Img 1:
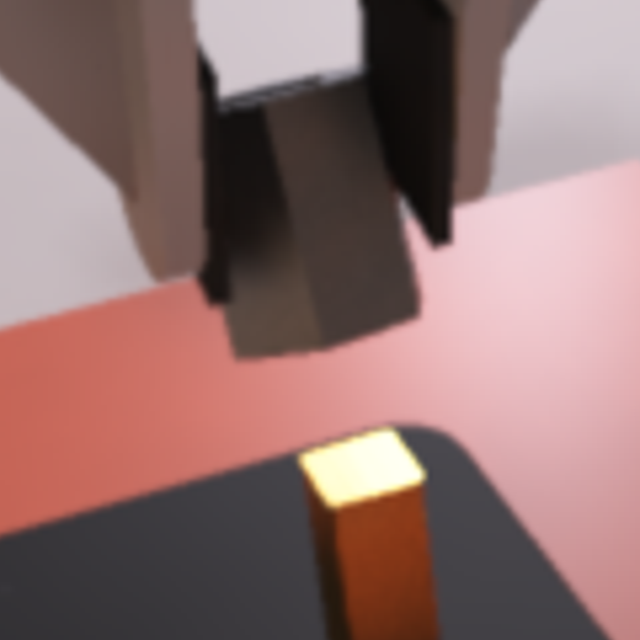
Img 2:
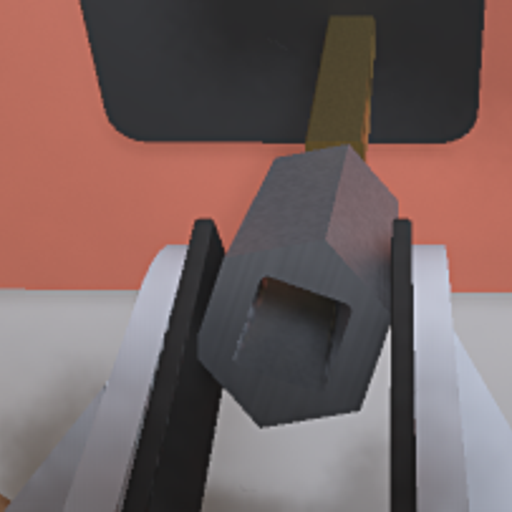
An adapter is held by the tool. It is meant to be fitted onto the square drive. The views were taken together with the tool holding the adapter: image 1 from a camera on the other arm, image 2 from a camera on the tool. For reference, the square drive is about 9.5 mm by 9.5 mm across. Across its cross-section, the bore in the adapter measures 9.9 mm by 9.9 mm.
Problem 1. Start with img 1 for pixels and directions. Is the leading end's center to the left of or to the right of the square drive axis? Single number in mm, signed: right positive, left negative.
-1.2

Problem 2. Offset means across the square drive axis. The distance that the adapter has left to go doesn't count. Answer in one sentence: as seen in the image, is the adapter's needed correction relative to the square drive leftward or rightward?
Its needed correction is rightward.

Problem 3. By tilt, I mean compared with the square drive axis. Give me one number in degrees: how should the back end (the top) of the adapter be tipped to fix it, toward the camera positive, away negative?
+20°

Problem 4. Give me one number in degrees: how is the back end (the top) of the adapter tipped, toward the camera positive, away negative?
-20°

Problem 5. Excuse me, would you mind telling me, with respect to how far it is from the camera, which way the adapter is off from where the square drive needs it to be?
Too far from the camera

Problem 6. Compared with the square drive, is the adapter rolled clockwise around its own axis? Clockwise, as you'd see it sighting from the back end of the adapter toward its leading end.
Yes

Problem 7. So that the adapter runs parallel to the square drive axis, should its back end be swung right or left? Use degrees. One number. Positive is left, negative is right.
-6
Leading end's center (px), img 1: (330, 330)
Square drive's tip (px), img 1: (360, 467)
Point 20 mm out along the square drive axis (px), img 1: (337, 288)
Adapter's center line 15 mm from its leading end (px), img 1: (293, 180)
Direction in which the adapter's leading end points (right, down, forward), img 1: [0.24, 0.97, 0.09]
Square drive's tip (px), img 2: (335, 164)
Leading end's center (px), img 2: (324, 213)
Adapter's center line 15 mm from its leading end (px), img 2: (306, 280)
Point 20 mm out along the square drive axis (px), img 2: (320, 280)
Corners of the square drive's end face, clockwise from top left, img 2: (304, 141), (364, 141), (365, 186), (307, 186)
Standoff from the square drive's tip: 13.2 mm
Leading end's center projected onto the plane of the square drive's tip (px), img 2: (334, 143)
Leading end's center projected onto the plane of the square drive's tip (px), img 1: (345, 445)
